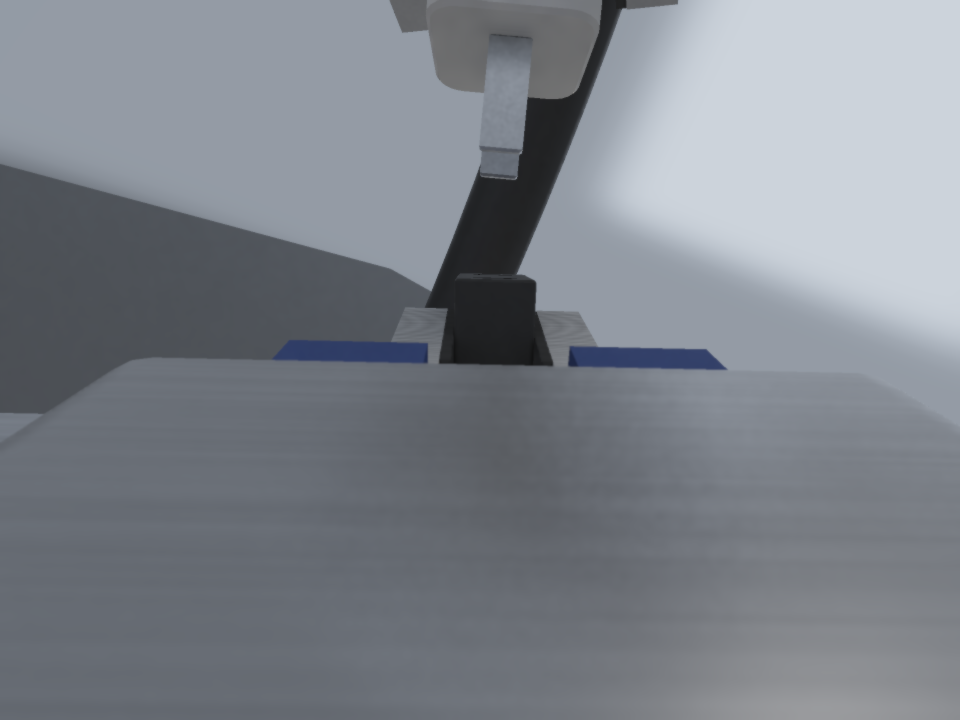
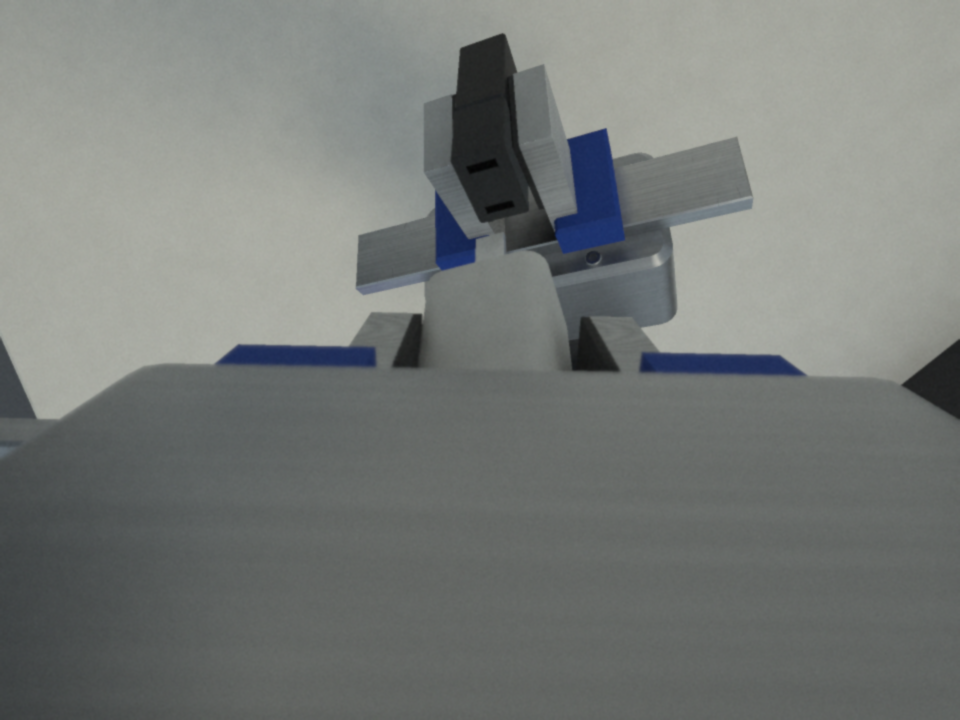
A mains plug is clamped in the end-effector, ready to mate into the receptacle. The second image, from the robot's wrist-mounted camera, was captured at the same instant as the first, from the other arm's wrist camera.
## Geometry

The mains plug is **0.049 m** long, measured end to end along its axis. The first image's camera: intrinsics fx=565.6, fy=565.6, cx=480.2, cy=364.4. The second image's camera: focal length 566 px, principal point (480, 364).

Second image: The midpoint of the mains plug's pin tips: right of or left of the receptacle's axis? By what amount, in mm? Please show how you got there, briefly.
Tip at (499, 259), receptacle at (491, 187)
Gap along the axis ≈ 17.5 mm
Pushed straight in, it lands at (499, 205)
Its miss has a component of 8.9 px right
Scale that way ≈ 4.17 px/mm
Offset = 8.9 / 4.17 = 2.1 mm
=> right, 2.1 mm
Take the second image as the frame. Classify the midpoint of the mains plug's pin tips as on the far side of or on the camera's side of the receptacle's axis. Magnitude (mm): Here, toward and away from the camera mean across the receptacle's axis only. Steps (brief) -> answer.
The second image: tip at (499, 259), receptacle at (491, 187)
The first image: tip at (499, 165), receptacle at (493, 276)
Let g be the gap along the axis, d the offset away from the second image's camera, and s the offset to the right in the second image
s ≈ 2.1 mm
In the second image it looks 15.6 mm out along the axis: 0.65 g + 0.76 d - 0.01 s = 15.6
In the first image it looks 17.2 mm out along the axis: 1.0 g - 0.04 d - 0.01 s = 17.2
Solving: g = 17.4 mm, d = 5.6 mm
=> far side, 5.6 mm
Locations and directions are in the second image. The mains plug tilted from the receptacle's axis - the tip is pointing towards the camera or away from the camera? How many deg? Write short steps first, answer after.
Tip at (499, 259)
30 mm back along its center line: (500, 355)
If it were straight, that would be at (497, 372)
The difference has a component of 14.5 px towards the camera
At about 2.71 px/mm, that's 14.5 / 2.71 = 5.4 mm
Its back end leans asin(5.4 / 30) = 10° that way, so its tip points away from the camera
=> away, 10 degrees
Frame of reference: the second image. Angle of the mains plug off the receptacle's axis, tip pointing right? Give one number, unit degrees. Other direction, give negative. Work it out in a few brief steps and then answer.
Tip at (499, 259)
30 mm back along its center line: (500, 355)
If it were straight, that would be at (497, 372)
The difference has a component of 1.8 px right
At about 5.11 px/mm, that's 1.8 / 5.11 = 0.4 mm
Its back end leans asin(0.4 / 30) = 1° that way, so its tip points left
=> -1
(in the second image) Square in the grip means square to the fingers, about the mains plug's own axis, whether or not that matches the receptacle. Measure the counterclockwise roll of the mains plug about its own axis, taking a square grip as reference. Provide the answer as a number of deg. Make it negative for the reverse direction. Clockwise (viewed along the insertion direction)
19
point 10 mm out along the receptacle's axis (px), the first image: (495, 217)
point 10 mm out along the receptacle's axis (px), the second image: (490, 217)
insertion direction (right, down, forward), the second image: [0.03, -0.85, 0.53]
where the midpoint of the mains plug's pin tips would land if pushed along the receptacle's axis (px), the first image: (495, 278)
